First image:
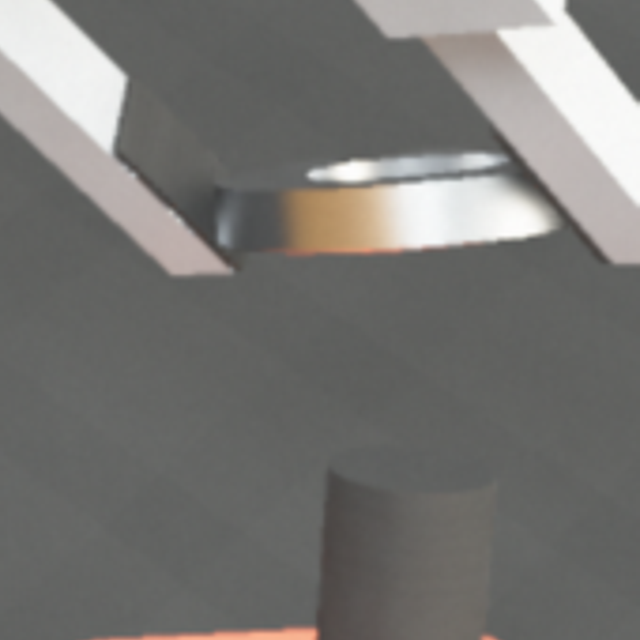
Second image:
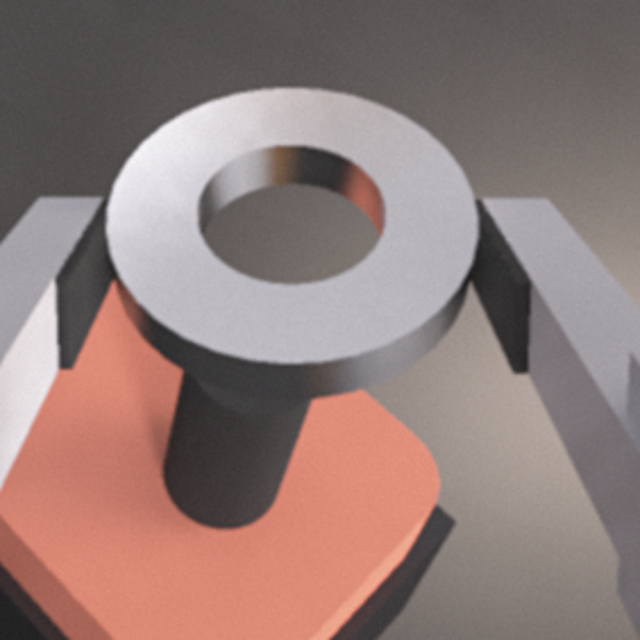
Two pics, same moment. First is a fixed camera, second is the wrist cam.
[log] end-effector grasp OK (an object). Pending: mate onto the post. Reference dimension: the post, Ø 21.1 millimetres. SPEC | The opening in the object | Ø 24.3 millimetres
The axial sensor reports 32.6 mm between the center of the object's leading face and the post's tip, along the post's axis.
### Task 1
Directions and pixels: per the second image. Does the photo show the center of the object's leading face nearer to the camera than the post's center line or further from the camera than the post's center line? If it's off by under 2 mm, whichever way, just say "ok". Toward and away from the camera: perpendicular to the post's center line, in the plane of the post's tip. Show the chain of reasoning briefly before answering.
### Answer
The second image: leading end at (291, 250), post at (255, 355)
The first image: leading end at (411, 227), post at (411, 469)
Let g be the gap along the axis, d the offset away from the second image's camera, and s the offset to the right in the second image
s ≈ 0.6 mm
In the second image it looks 14.5 mm out along the axis: 0.56 g + 0.83 d = 14.5
In the first image it looks 30.1 mm out along the axis: 0.96 g + 0.23 d - 0.16 s = 30.1
Solving: g = 32.5 mm, d = -4.5 mm
Answer: nearer

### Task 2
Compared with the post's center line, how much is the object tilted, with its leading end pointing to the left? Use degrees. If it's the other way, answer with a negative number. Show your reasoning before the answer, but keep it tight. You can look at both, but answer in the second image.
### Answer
Leading end at (291, 250)
10 mm back along its center line: (291, 198)
If it were straight, that would be at (305, 201)
The difference has a component of 14.5 px to the left
At about 7.9 px/mm, that's 14.5 / 7.9 = 1.8 mm
Its tail end leans asin(1.8 / 10) = 10° that way, so its leading end points to the right
Answer: -10
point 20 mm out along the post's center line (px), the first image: (423, 318)
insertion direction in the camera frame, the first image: [-0.01, 0.97, 0.24]
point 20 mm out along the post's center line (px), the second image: (277, 278)
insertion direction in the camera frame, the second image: [-0.14, 0.68, 0.72]
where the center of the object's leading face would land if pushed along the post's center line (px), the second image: (252, 381)
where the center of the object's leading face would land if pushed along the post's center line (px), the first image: (393, 476)
